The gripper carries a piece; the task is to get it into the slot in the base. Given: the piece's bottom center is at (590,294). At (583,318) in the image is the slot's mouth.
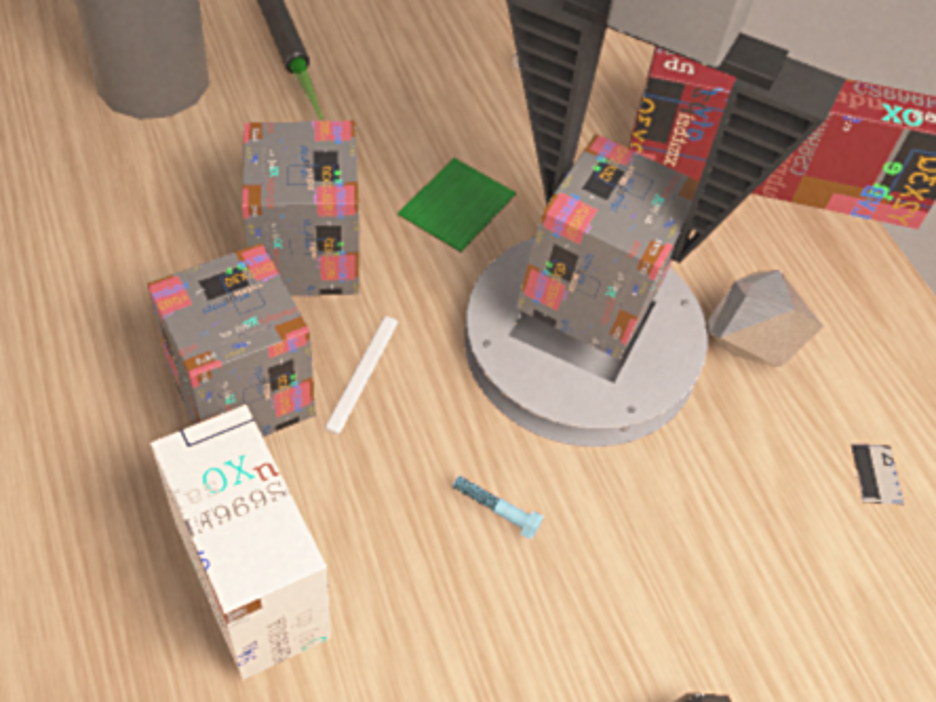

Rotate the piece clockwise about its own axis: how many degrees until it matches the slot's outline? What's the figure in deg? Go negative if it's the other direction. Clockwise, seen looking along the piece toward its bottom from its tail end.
-1.3
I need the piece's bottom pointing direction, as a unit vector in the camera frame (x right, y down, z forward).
[-0.09, 0.55, 0.83]
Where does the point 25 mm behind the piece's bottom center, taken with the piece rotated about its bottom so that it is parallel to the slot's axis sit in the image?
(598,264)
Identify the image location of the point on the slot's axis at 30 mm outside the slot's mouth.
(593,283)
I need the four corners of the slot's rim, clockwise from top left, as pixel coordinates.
(554,257), (657,301), (614,383), (507,335)
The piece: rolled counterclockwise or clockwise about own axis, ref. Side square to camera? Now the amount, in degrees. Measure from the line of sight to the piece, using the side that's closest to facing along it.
8.5° clockwise
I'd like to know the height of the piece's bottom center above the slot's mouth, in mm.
22.5
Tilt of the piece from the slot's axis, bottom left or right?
left
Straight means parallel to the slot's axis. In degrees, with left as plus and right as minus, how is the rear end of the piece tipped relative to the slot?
-3.0°
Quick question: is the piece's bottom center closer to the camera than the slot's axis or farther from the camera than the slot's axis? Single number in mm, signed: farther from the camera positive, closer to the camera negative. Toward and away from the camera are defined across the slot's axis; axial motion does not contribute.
-1.6
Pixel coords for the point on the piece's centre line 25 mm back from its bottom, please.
(601,265)
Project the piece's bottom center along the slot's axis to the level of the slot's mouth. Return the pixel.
(583,320)
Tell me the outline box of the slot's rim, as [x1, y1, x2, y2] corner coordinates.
[507, 257, 657, 383]
